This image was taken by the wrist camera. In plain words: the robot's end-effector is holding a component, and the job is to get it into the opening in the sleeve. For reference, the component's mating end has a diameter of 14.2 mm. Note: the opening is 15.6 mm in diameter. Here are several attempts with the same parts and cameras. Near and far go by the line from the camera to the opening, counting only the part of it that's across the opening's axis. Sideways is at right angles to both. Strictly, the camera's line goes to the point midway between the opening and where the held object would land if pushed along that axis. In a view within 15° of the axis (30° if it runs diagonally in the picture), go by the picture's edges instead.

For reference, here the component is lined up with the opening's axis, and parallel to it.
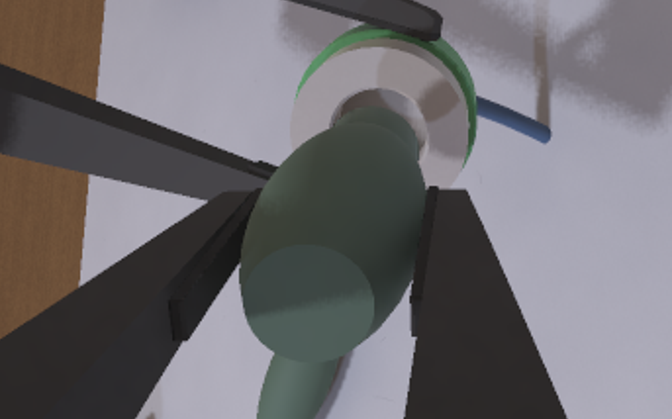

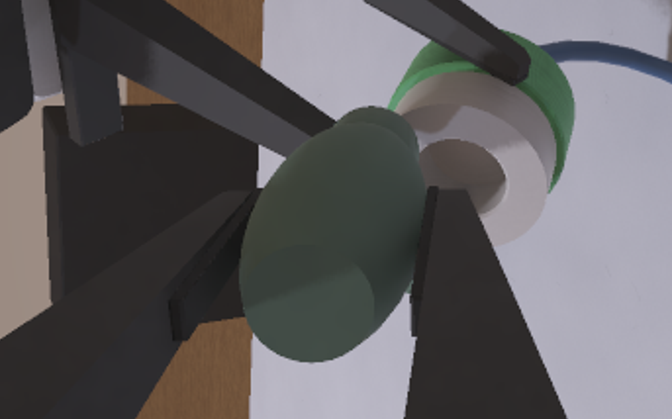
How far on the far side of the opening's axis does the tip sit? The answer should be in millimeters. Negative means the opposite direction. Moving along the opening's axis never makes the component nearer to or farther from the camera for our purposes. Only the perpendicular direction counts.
-2.5

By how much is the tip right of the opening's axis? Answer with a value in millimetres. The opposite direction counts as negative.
-14.3

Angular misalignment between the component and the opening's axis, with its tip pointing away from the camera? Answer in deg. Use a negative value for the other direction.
23

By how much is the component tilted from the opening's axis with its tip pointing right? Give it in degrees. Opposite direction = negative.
-4
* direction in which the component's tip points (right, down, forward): [-0.06, -0.30, 0.95]

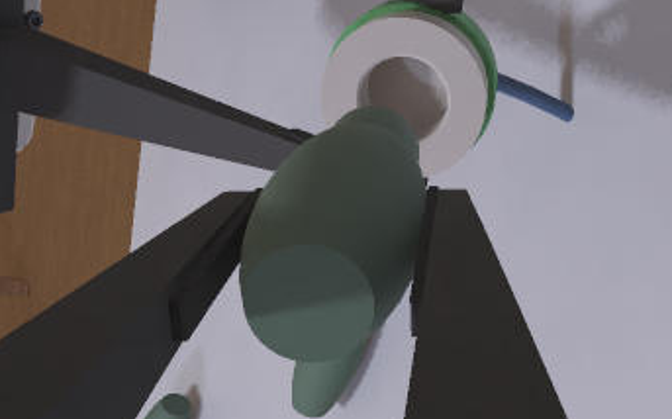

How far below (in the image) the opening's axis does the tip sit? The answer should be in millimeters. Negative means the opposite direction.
3.4

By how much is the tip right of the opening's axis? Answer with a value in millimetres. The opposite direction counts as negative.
-2.1

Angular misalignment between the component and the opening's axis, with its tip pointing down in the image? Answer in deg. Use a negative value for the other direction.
0

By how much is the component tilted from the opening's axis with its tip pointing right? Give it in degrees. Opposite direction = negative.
-3
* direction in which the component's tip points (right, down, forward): [-0.06, -0.30, 0.95]

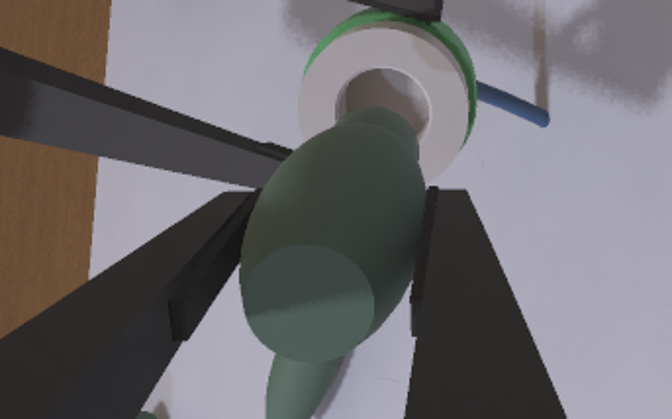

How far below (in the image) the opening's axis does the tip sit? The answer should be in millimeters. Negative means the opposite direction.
2.1

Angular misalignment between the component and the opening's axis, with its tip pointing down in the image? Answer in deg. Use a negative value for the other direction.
0

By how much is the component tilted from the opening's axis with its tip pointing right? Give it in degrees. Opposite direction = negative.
0
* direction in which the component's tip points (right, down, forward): [-0.06, -0.30, 0.95]
